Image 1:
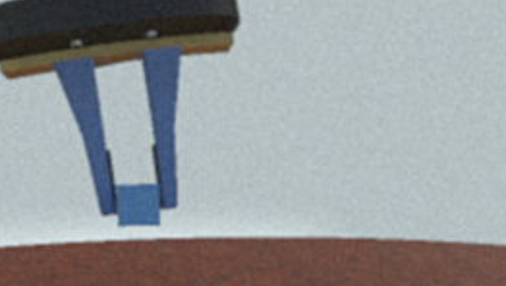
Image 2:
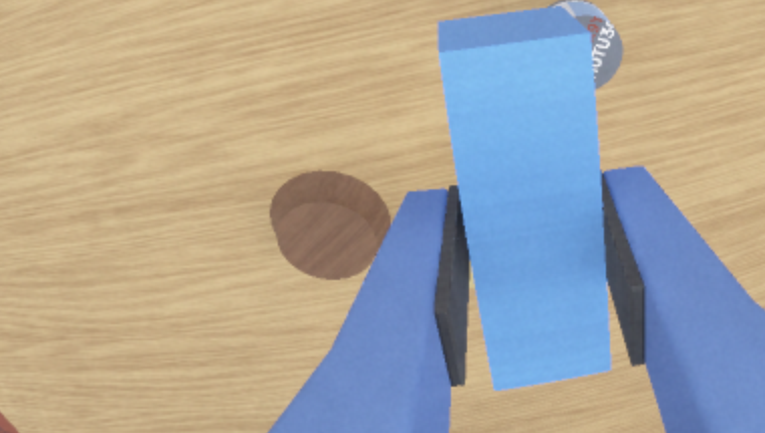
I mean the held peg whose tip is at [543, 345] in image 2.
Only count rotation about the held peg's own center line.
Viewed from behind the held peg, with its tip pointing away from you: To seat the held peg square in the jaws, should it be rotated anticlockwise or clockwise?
clockwise

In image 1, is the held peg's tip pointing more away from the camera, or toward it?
toward

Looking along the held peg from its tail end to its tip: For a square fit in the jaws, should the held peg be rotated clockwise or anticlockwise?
clockwise

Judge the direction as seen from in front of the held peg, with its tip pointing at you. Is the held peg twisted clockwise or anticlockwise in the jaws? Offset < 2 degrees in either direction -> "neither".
clockwise
